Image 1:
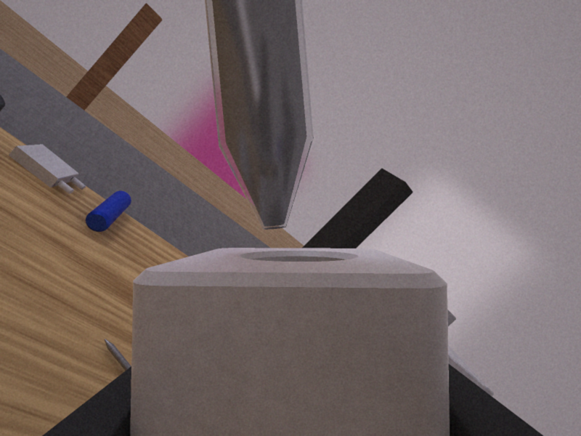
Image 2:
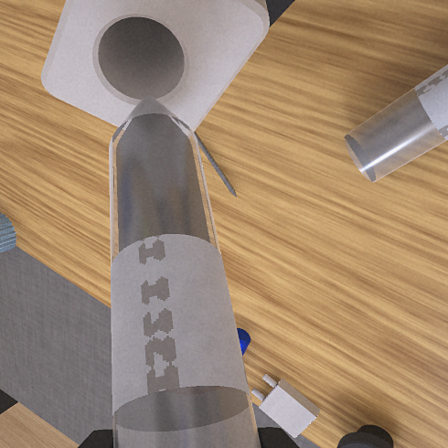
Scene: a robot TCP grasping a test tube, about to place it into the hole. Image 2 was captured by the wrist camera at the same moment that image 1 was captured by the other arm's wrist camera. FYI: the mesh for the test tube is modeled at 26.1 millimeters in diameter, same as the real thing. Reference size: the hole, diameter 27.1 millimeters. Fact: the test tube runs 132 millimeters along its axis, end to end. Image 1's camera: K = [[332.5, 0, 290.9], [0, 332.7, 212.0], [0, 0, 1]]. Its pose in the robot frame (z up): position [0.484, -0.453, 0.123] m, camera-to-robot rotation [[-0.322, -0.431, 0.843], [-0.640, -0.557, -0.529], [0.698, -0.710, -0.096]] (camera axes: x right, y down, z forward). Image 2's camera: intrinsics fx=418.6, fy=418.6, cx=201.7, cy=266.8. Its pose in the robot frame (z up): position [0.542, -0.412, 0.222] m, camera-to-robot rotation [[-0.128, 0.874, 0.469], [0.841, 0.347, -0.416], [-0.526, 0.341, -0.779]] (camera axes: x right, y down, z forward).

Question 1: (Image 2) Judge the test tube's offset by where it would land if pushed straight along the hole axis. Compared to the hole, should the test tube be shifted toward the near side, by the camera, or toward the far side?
Toward the near side, 9 mm.
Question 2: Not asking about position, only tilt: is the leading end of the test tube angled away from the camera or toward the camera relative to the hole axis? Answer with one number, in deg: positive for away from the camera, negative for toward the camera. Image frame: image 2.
+3
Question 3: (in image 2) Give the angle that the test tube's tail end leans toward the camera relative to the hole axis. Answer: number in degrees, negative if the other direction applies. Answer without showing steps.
+3
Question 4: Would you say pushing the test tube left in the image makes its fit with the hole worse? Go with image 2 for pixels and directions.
No
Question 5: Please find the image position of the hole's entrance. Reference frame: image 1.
(298, 255)
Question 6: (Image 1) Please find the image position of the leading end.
(274, 227)
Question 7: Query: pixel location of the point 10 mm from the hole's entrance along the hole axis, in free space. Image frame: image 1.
(298, 215)
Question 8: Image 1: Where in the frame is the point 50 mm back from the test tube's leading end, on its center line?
(258, 45)
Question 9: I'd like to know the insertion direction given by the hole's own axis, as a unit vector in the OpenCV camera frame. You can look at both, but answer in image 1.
[0.00, 1.00, -0.04]
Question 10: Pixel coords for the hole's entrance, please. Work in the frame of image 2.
(141, 64)
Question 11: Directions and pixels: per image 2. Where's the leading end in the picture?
(149, 105)
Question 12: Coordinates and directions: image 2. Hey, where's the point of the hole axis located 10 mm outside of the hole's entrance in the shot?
(139, 83)
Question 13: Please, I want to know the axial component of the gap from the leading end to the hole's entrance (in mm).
7 mm
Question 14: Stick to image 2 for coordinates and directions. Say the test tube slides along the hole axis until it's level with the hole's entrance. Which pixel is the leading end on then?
(150, 93)
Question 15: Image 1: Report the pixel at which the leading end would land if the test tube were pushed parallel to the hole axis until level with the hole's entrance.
(274, 252)
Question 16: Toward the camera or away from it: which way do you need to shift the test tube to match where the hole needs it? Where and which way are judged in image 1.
Toward
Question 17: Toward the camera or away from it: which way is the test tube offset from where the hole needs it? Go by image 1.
Away
